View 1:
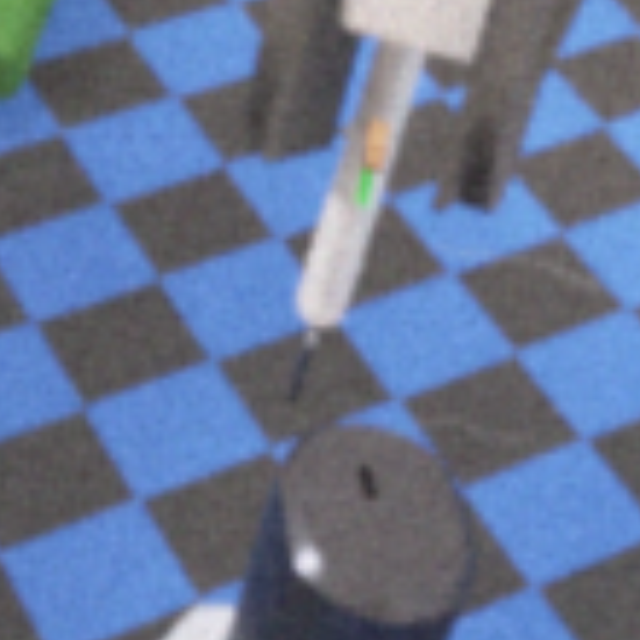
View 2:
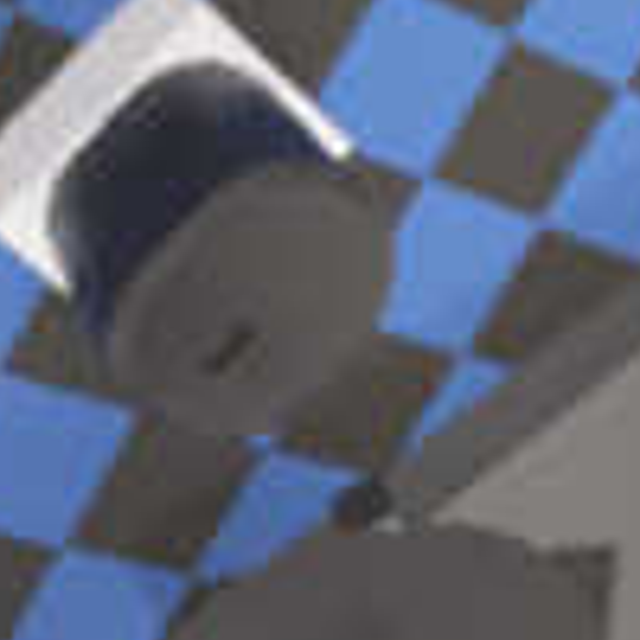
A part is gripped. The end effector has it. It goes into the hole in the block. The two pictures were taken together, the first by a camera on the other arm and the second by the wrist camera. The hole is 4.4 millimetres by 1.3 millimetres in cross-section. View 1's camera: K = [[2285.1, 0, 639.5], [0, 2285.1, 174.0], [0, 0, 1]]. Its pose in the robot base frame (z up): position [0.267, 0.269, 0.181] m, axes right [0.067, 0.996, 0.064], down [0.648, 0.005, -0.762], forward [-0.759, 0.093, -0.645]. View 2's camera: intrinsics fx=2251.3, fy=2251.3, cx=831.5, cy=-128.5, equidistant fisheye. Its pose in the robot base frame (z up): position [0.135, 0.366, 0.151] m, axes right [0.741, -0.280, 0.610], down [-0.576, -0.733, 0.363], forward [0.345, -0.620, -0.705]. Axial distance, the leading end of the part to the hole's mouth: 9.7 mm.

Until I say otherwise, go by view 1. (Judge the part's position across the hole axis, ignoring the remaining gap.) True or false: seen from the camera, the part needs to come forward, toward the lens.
False

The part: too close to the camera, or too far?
Too close

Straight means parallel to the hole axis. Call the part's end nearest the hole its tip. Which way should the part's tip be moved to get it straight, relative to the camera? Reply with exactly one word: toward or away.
away

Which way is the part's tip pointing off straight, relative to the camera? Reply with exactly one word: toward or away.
toward

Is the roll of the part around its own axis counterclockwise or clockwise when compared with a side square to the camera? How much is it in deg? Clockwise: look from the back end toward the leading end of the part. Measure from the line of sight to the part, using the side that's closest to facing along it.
Hard to tell from this view: somewhere between 15° clockwise and 28° counterclockwise. A closer look or another angle would help.

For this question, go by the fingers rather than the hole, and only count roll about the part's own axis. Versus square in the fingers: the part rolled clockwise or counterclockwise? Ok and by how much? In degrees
Hard to tell from this view: probably between 2° counterclockwise and 31° counterclockwise. I'd look again from closer, or from another side.

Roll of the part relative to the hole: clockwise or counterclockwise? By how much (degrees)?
Unclear from this view: probably between 26° clockwise and 3° counterclockwise. A closer look or another angle would help.
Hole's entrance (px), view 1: [367, 479]
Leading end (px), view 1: [294, 390]
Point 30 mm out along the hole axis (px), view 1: [463, 208]
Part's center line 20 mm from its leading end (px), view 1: [359, 180]
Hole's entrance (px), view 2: [231, 352]
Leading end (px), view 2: [355, 488]
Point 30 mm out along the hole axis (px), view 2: [365, 556]
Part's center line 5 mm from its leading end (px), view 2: [369, 527]
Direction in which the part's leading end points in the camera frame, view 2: [-0.36, -0.26, 0.90]
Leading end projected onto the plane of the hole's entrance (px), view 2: [313, 427]
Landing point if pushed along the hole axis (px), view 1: [268, 474]
